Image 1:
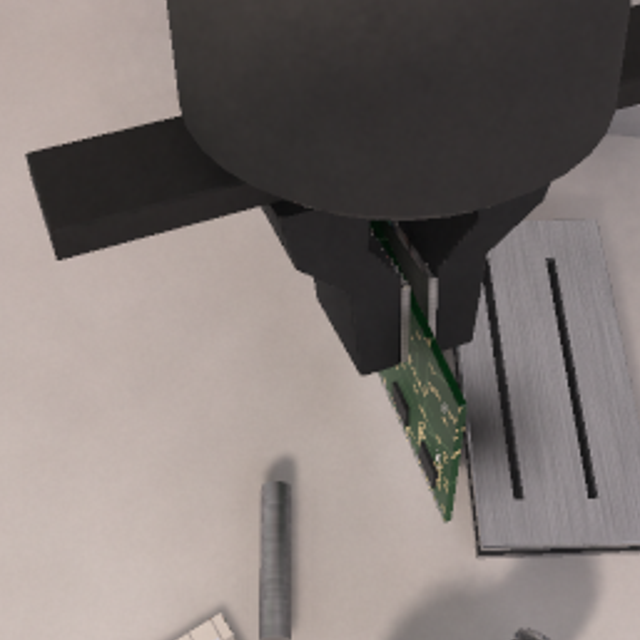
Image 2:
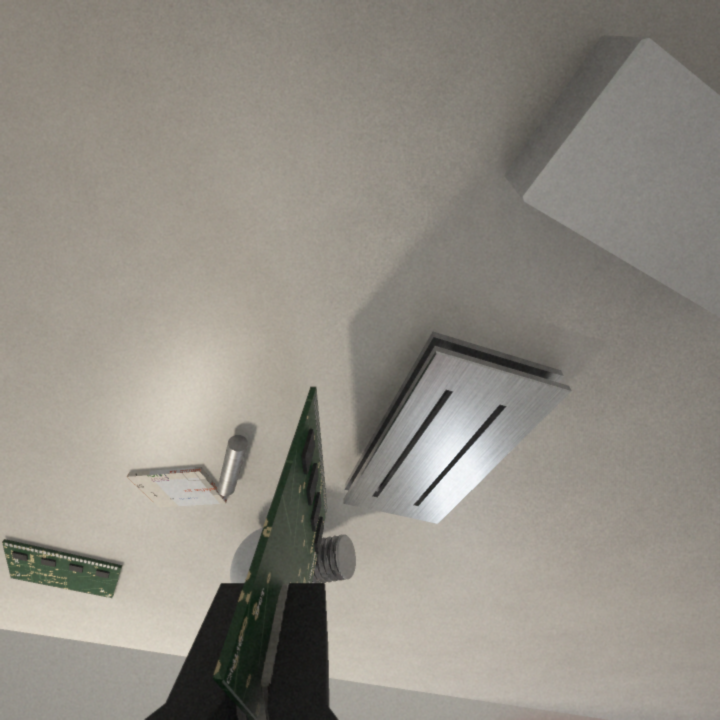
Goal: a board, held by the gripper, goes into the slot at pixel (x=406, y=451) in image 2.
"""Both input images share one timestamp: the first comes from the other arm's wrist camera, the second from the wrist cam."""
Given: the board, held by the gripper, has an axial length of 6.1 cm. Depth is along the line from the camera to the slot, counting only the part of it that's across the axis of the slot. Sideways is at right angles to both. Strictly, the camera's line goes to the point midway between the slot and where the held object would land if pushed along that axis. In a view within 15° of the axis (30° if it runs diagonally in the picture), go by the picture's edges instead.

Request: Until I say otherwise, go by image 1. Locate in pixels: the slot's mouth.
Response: (500, 371)

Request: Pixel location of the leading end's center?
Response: (392, 398)

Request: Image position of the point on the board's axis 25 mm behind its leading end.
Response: (393, 349)

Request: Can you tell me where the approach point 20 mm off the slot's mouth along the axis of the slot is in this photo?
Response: (516, 333)

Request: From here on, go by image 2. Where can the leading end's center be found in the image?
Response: (320, 455)

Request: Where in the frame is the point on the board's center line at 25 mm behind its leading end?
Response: (300, 534)

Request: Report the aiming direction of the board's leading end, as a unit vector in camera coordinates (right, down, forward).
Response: [0.13, -0.62, 0.77]

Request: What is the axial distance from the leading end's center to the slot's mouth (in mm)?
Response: 3.5

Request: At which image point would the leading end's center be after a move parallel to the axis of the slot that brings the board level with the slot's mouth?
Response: (321, 446)

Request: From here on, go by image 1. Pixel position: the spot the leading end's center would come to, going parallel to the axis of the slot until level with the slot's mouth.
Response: (391, 404)

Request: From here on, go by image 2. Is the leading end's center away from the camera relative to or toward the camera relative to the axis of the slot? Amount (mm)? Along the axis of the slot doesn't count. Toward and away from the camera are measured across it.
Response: 0.5 mm toward

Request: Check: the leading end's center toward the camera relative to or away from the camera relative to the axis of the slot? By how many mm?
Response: 0.5 mm toward

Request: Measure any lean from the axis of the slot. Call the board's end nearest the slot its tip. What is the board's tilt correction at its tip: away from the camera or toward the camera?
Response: The tip needs 2.2° toward the camera.

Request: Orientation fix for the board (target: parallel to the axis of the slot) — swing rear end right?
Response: Yes

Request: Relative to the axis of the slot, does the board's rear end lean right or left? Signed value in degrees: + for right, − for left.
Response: -4.6

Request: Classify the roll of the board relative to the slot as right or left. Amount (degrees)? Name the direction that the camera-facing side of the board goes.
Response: 18.2° left

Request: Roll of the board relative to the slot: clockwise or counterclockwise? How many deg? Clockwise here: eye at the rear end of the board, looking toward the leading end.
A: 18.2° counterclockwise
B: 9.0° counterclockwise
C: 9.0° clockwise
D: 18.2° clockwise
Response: A

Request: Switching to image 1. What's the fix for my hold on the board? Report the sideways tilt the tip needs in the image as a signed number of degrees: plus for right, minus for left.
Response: -4.9°

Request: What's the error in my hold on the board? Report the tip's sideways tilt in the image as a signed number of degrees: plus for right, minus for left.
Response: 4.9°
